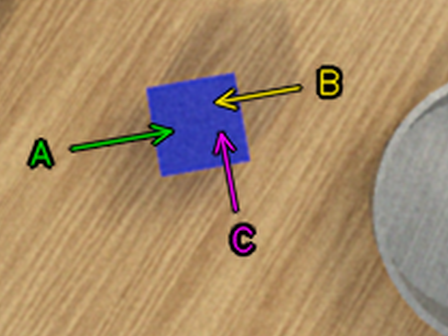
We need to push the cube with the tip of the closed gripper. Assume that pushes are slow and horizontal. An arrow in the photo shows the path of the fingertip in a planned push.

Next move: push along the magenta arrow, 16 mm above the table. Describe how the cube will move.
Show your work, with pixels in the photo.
The push goes from (235, 210) to (221, 134).
In the photo, it goes mostly up.
The center of mass is at (197, 126).
The push's line passes right of the center of mass.
Pushing up, right of the center of mass, turns it counterclockwise.
Answer: It slides, and turns counterclockwise by about 20° (seen from above).
